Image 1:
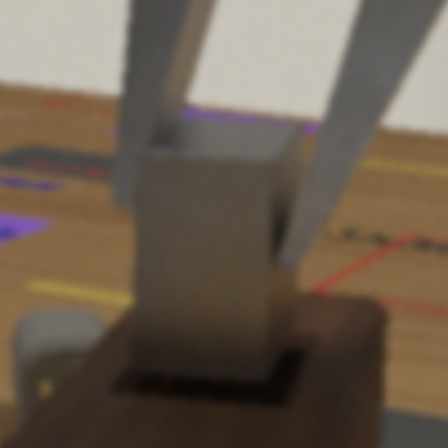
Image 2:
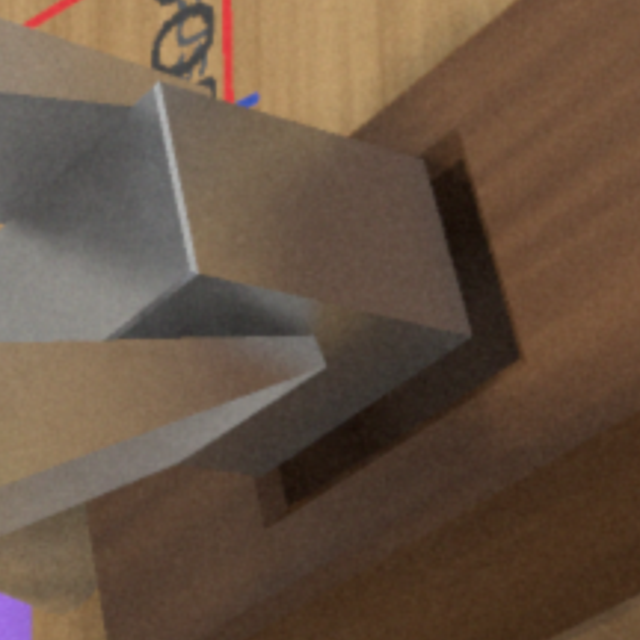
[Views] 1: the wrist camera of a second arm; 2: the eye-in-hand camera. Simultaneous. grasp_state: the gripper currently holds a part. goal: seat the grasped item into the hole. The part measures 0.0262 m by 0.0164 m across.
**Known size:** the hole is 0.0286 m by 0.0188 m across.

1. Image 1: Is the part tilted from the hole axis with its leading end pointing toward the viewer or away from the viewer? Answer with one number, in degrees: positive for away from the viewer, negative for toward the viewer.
0

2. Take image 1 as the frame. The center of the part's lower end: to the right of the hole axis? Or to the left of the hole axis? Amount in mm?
0.6 mm left

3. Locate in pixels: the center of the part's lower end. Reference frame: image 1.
(217, 348)

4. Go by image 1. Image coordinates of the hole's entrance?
(221, 361)

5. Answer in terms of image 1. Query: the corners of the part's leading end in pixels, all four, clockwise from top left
(176, 315), (296, 325), (263, 384), (130, 372)

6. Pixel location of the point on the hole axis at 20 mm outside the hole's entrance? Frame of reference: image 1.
(227, 208)

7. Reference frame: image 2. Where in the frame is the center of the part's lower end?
(342, 323)

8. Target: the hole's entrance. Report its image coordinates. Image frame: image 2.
(358, 334)

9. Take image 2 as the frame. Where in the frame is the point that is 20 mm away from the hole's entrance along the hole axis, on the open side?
(168, 292)

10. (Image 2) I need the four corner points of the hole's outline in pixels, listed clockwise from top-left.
(233, 316), (448, 152), (506, 355), (272, 506)

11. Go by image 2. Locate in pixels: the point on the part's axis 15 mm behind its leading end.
(201, 292)

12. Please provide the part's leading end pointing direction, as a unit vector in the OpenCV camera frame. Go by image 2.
[0.79, 0.18, 0.58]

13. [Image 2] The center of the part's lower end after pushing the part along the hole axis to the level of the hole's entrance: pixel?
(357, 327)

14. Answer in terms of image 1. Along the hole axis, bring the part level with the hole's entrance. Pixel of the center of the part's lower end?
(217, 361)
